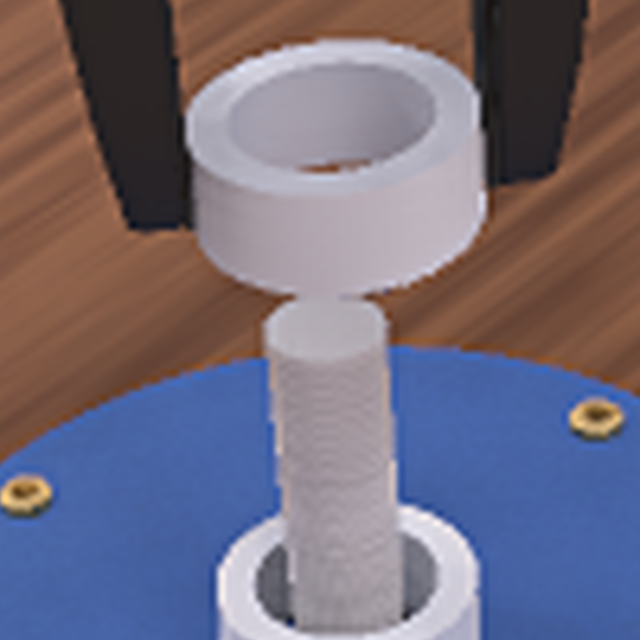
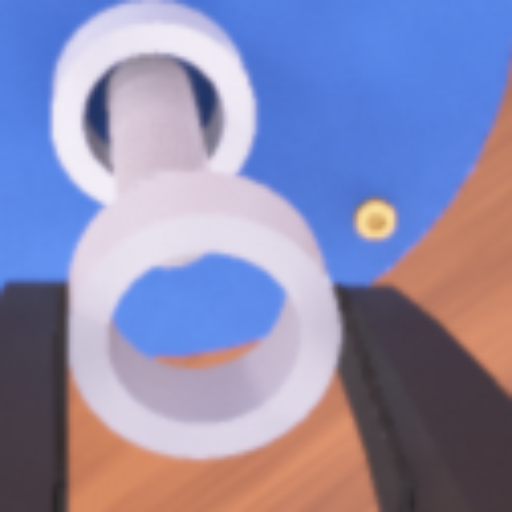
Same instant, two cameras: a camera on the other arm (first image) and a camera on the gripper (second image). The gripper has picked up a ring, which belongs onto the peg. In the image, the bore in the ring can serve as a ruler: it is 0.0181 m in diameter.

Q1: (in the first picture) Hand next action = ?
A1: It's lined up and straight, so guide it straight on.
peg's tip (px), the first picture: [325, 326]
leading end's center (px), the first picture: [340, 217]
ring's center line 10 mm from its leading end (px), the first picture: [331, 117]
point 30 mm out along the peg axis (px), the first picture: [300, 27]
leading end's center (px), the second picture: [196, 288]
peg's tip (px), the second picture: [168, 220]
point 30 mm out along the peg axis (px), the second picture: [191, 366]
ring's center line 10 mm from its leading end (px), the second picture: [203, 339]
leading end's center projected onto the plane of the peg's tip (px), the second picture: [186, 234]
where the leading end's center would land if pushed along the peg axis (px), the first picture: [349, 333]
